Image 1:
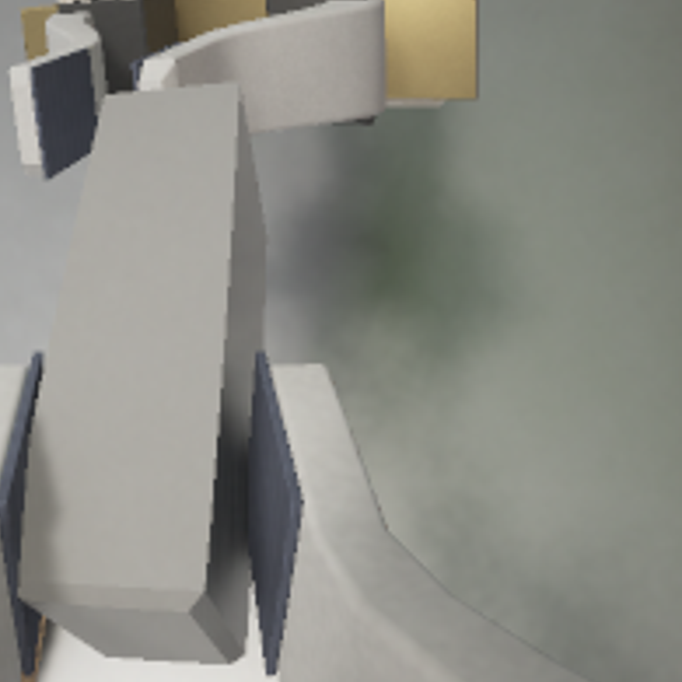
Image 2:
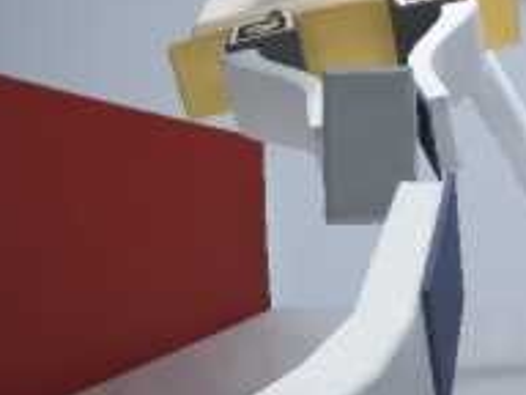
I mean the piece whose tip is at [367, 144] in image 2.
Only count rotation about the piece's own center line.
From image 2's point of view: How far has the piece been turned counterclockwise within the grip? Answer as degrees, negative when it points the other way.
-13
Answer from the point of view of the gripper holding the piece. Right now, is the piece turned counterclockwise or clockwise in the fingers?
counterclockwise
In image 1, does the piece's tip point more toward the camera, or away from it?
away
